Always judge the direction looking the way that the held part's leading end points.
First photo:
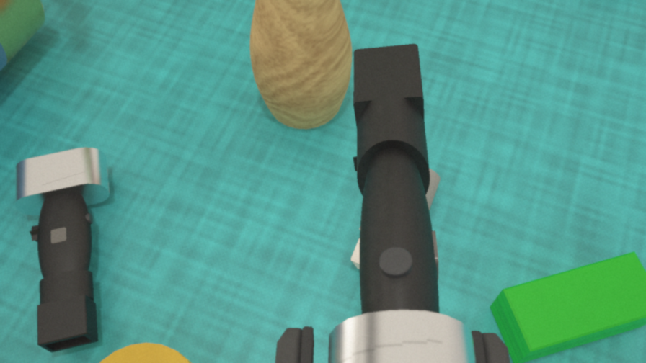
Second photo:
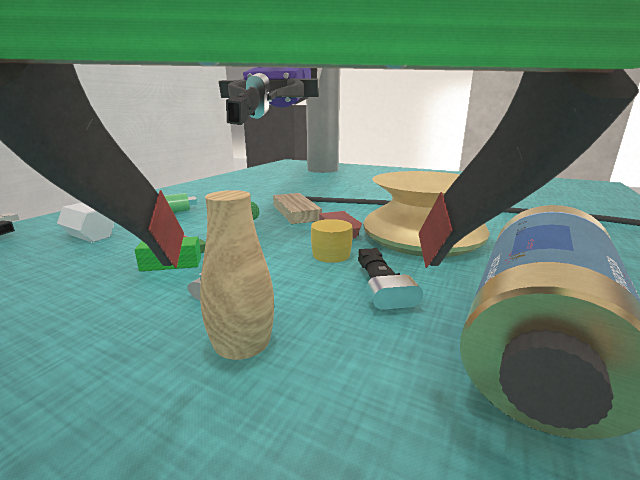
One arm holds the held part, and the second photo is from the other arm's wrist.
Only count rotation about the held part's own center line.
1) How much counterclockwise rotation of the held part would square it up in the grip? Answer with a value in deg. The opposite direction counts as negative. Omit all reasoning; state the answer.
-7
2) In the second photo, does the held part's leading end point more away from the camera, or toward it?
toward
